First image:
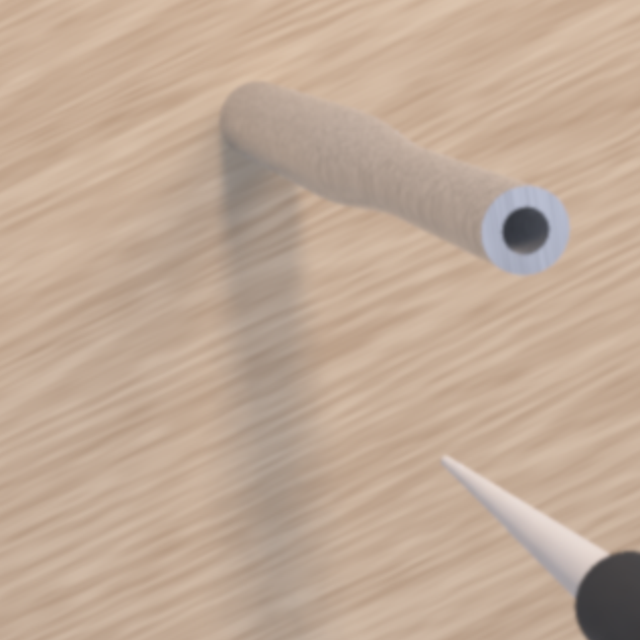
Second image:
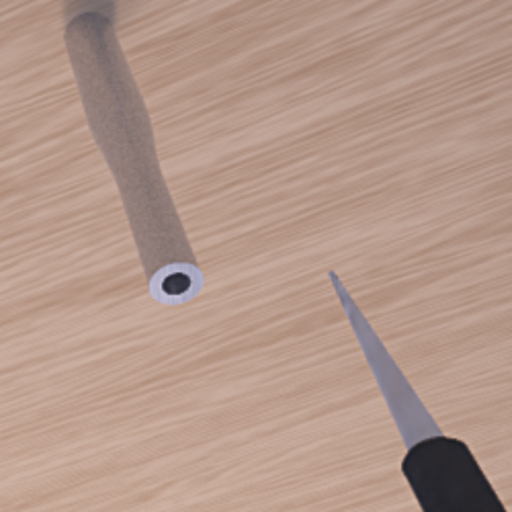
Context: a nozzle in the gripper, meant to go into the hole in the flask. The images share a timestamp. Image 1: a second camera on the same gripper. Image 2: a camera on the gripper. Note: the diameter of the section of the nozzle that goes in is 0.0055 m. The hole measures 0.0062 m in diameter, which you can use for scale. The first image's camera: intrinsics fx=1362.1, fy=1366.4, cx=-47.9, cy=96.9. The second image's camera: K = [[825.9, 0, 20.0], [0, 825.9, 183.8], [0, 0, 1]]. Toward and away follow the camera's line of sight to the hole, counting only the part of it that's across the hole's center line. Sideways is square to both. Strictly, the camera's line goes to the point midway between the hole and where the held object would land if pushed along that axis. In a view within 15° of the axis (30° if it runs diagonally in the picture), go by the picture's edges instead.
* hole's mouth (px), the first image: (525, 230)
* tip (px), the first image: (445, 460)
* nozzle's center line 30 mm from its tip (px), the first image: (584, 570)
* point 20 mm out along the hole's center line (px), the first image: (609, 265)
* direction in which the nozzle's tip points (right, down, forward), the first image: [-0.05, -0.05, 1.00]
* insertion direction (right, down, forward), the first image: [-0.05, -0.10, 0.99]
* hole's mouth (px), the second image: (176, 284)
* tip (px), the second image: (331, 273)
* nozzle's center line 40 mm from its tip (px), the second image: (445, 478)
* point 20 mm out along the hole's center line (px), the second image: (201, 354)
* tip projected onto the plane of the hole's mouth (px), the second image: (286, 198)
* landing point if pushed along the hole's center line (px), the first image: (373, 397)
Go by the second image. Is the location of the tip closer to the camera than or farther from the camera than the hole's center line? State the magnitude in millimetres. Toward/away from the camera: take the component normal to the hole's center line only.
closer, 9.5 mm
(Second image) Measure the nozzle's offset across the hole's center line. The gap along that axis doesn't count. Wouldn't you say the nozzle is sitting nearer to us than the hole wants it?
Yes
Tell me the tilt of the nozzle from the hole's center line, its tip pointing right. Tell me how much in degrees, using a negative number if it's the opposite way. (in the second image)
1
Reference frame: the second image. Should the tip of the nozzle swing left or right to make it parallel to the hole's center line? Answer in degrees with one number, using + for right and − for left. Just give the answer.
-1
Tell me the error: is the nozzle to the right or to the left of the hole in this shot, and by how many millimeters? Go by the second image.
To the right, 26.6 millimeters
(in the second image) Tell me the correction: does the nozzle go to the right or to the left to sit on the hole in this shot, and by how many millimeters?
To the left, 26.6 millimeters
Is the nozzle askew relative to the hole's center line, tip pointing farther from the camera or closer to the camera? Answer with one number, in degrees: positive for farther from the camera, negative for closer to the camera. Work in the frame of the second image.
-2
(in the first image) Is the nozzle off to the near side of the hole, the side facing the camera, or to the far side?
near
